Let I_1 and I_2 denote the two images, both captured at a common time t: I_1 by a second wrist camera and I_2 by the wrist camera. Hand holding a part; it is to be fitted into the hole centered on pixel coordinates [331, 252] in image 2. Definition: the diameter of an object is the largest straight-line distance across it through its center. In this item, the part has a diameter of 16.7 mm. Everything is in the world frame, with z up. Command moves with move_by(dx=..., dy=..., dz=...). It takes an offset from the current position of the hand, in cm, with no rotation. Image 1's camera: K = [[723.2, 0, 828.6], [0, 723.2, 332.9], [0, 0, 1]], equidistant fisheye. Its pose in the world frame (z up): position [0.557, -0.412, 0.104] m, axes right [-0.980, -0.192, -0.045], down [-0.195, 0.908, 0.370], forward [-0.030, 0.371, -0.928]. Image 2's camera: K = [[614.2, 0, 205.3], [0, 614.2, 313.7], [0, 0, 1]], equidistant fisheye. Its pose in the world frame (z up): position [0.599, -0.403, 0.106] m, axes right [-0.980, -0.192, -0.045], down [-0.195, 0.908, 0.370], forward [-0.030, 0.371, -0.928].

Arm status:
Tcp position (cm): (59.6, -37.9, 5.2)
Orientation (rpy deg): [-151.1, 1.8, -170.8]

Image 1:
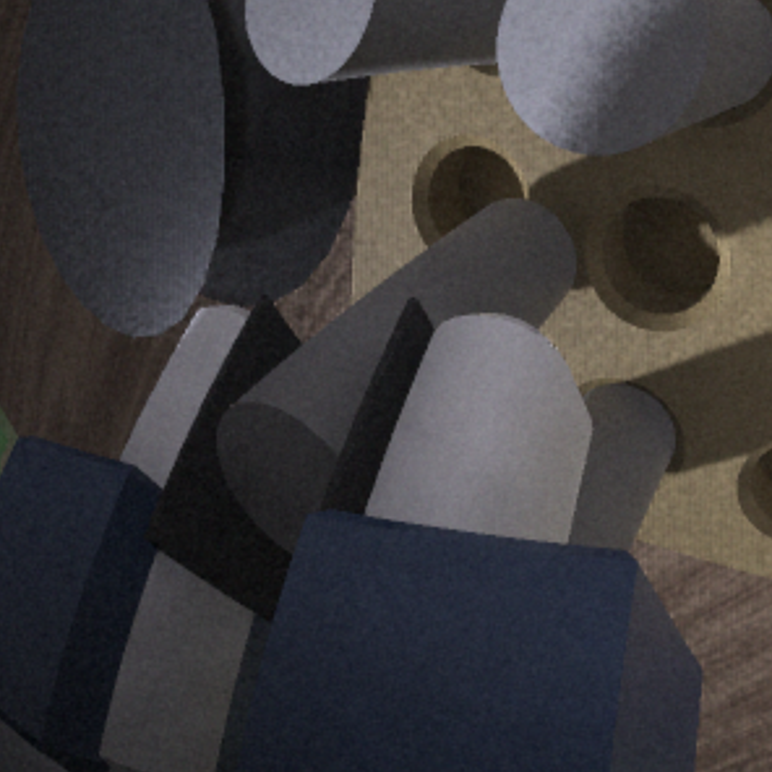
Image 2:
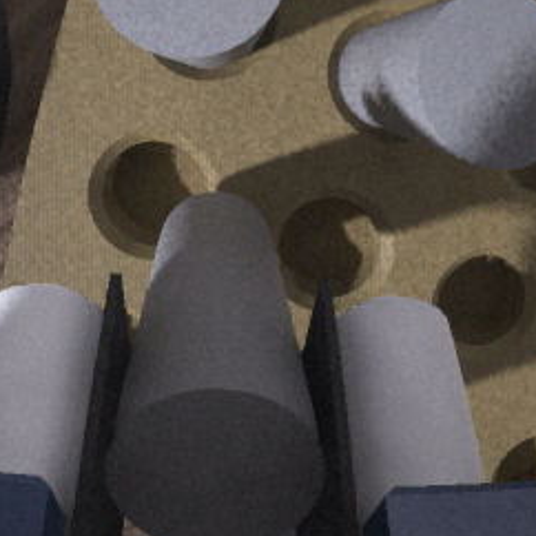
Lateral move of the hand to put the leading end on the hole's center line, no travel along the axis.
move_by(dx=-1.8, dy=-0.2, dz=0.0)

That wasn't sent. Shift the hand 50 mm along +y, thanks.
move_by(dx=0.0, dy=5.0, dz=0.0)
